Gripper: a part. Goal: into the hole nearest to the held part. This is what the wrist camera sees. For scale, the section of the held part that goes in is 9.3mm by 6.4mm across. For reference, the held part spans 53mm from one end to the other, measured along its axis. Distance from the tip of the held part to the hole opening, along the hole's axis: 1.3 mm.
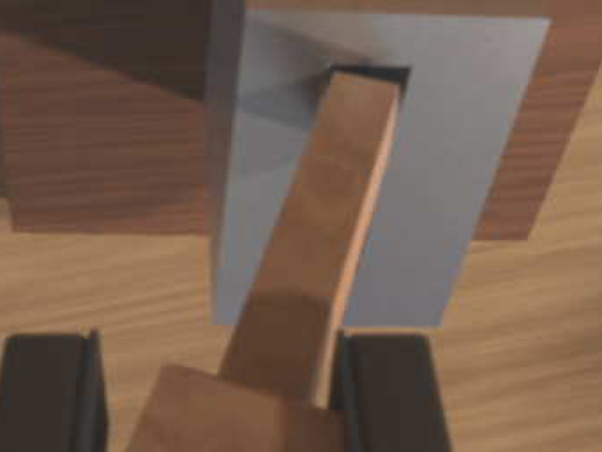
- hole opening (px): (359, 108)
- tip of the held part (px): (362, 112)
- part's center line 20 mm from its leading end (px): (312, 260)
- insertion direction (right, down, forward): [-0.03, -0.64, 0.77]
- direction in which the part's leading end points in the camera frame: [0.32, -0.58, 0.75]
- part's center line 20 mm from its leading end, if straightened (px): (397, 275)
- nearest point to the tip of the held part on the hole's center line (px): (361, 117)
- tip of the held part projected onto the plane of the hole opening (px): (360, 103)
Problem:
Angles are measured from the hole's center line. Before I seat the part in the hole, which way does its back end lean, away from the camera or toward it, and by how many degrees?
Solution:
Toward the camera, by 7 degrees.
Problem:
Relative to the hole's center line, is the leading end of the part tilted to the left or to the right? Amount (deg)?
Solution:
20° right
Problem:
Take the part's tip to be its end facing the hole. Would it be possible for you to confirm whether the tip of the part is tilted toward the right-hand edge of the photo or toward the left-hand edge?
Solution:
It is tilted toward the right-hand edge.
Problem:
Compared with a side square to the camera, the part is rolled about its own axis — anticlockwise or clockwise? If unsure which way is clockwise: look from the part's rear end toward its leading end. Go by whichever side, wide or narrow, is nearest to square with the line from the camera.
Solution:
anticlockwise
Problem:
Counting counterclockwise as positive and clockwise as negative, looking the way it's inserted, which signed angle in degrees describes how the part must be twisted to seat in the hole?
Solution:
-4°
